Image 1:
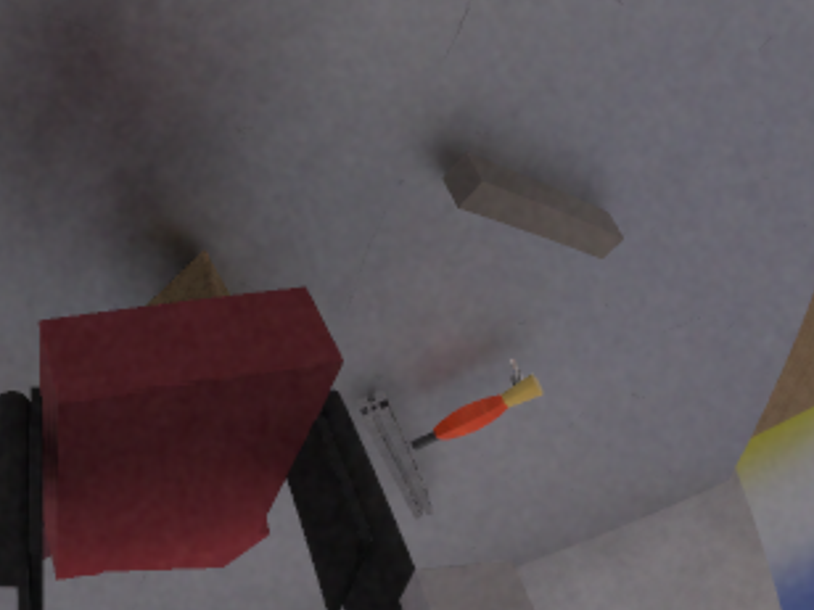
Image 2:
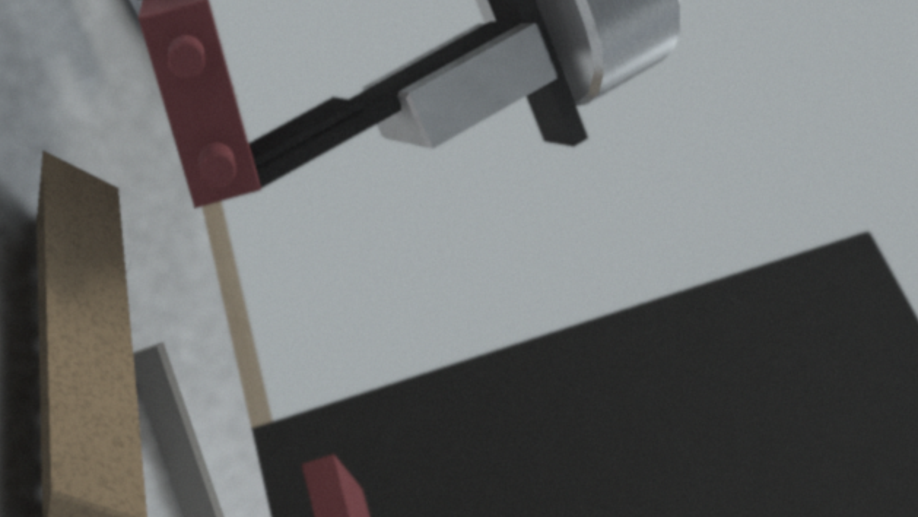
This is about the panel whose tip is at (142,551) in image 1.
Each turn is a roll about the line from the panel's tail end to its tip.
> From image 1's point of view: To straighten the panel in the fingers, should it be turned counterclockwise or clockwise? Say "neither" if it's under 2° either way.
Clockwise
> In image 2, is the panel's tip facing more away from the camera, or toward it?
Toward
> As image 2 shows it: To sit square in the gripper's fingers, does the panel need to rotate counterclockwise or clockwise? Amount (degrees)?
10.0° counterclockwise
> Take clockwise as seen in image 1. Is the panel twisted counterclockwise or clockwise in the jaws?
Counterclockwise
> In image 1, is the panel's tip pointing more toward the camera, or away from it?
Away
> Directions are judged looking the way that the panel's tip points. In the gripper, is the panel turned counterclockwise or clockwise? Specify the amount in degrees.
10.0° counterclockwise
